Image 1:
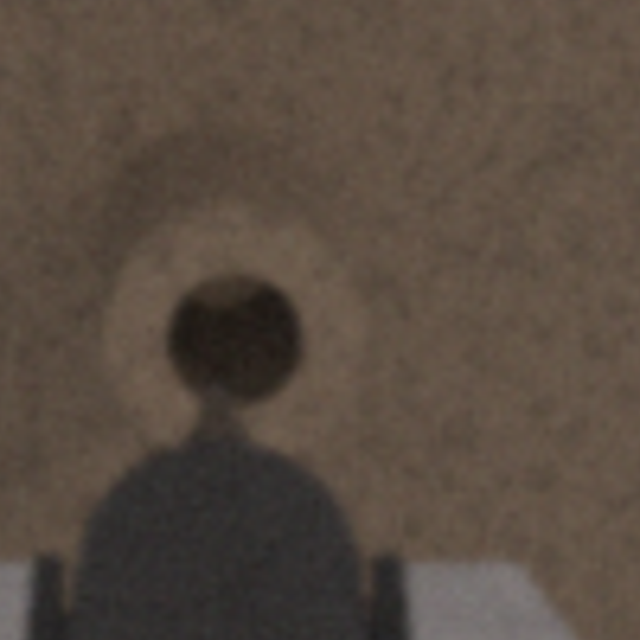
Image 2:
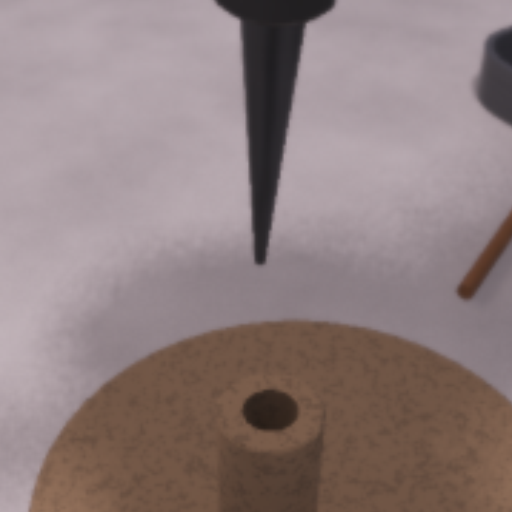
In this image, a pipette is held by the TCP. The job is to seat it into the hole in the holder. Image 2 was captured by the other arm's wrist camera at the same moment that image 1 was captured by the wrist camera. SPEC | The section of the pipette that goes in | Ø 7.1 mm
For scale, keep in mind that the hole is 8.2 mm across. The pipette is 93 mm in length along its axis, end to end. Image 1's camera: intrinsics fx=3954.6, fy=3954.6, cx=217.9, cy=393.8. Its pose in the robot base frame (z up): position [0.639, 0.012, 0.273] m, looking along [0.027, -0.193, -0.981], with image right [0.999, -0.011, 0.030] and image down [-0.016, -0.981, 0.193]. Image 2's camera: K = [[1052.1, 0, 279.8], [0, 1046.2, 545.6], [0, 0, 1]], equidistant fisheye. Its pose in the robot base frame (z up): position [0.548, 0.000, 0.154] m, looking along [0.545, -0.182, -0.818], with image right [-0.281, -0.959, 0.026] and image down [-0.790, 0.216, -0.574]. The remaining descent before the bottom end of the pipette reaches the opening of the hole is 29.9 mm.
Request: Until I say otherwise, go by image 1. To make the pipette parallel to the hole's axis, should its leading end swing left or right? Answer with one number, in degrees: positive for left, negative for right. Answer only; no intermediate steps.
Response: 2

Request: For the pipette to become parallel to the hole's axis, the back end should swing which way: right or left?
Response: right

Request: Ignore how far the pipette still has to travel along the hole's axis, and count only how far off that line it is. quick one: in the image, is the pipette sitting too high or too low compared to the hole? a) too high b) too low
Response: a

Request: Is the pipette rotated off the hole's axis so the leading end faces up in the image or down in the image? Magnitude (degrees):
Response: up, 1°
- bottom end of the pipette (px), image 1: (218, 398)
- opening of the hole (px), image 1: (235, 340)
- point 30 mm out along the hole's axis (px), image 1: (254, 444)
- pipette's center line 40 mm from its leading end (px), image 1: (218, 600)
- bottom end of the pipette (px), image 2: (259, 261)
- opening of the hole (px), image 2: (270, 410)
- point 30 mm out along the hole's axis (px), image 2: (275, 248)
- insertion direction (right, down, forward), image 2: [-0.03, 0.57, 0.82]
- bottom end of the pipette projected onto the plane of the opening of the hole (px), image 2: (257, 422)
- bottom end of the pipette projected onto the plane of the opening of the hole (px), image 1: (203, 300)
